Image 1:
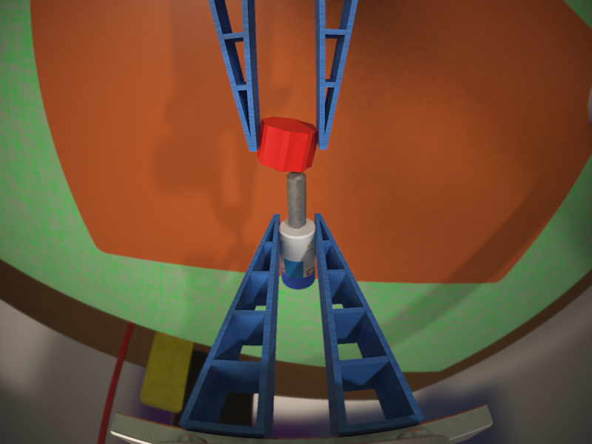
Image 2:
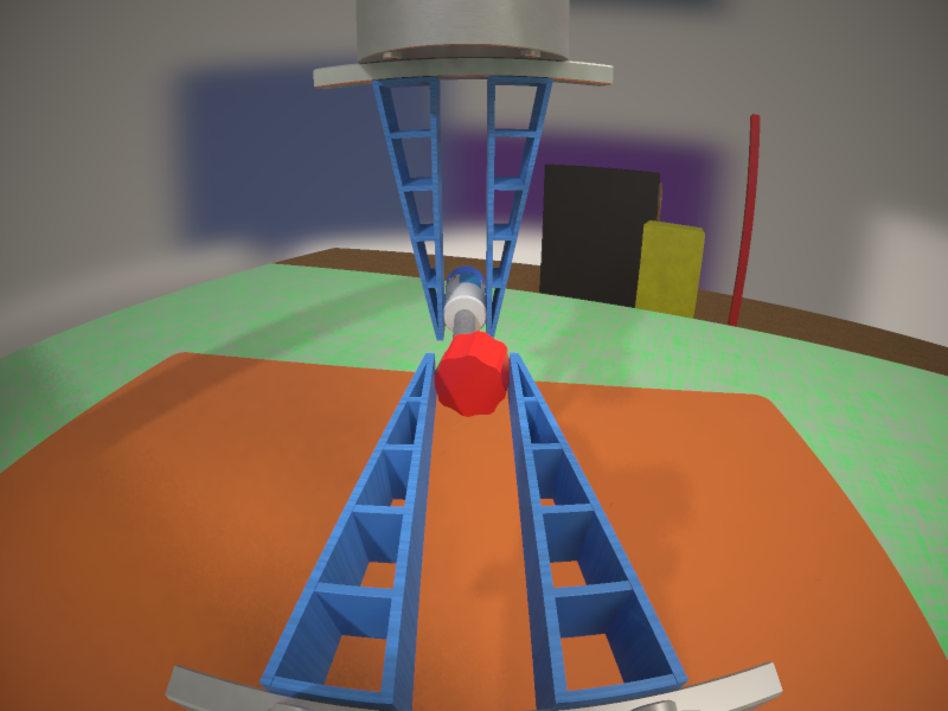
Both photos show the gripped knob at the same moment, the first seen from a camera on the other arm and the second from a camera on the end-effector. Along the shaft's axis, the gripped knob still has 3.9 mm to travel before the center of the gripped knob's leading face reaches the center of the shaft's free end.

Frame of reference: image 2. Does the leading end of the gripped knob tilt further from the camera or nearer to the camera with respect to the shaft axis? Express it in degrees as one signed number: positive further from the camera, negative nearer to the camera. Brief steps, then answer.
Leading end at (478, 360)
10 mm back along its center line: (470, 380)
If it were straight, that would be at (478, 381)
The difference has a component of 0.2 px nearer to the camera
At about 3.13 px/mm, that's 0.2 / 3.13 = 0.1 mm
Its tail end leans asin(0.1 / 10) = 1° that way, so its leading end points further from the camera
So: 1
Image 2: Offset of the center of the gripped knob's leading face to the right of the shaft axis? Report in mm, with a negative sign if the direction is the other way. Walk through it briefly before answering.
Leading end at (478, 360), shaft at (463, 352)
Gap along the axis ≈ 3.9 mm
Pushed straight on, it lands at (478, 353)
Its miss has a component of 14.2 px to the right
Scale that way ≈ 3.47 px/mm
Offset = 14.2 / 3.47 = 4.1 mm
So: 4.1
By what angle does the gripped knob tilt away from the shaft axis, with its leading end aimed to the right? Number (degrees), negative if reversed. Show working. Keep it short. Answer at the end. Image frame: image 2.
Leading end at (478, 360)
10 mm back along its center line: (470, 380)
If it were straight, that would be at (478, 381)
The difference has a component of 7.9 px to the left
At about 3.82 px/mm, that's 7.9 / 3.82 = 2.1 mm
Its tail end leans asin(2.1 / 10) = 12° that way, so its leading end points to the right
So: 12
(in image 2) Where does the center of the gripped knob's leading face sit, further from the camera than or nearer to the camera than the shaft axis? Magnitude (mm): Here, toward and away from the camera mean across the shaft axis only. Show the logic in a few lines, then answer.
Image 2: leading end at (478, 360), shaft at (463, 352)
Image 1: leading end at (283, 160), shaft at (296, 171)
Let g be the gap along the axis, d the offset away from image 2's camera, and s the offset to the right in image 2
s ≈ 4.1 mm
In image 2 it looks 2.3 mm out along the axis: 0.52 g + 0.85 d - 0.03 s = 2.3
In image 1 it looks 3.8 mm out along the axis: 0.92 g + 0.39 d = 3.8
Solving: g = 3.9 mm, d = 0.4 mm
So: Further, 0.4 mm
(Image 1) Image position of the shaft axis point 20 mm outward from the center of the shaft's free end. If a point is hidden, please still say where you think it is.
(294, 115)
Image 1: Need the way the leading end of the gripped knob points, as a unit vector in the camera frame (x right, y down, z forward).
[-0.19, 0.82, 0.55]
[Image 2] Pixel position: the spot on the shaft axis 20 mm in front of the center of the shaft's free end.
(462, 393)
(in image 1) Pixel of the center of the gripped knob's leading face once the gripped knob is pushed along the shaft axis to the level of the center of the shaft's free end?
(284, 171)
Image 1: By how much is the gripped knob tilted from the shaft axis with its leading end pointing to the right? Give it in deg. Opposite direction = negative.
-12
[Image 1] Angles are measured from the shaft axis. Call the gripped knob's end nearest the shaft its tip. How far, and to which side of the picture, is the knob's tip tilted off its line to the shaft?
12° to the left
